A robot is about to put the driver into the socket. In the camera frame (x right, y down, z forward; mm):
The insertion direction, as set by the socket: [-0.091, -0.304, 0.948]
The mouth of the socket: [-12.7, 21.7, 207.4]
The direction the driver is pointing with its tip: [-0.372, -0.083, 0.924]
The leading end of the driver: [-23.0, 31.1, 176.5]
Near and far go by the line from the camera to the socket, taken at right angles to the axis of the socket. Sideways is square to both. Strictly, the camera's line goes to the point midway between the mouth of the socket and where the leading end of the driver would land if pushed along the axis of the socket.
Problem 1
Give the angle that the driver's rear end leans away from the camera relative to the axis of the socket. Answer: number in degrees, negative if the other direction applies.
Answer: -13
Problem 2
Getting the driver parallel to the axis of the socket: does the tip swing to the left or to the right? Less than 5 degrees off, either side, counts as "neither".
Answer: Right
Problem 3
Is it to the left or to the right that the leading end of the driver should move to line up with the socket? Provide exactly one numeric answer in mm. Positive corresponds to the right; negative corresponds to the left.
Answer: 13.1
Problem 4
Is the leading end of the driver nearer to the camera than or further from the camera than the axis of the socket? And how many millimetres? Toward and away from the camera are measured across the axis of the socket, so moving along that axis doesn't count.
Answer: 0.2 mm nearer
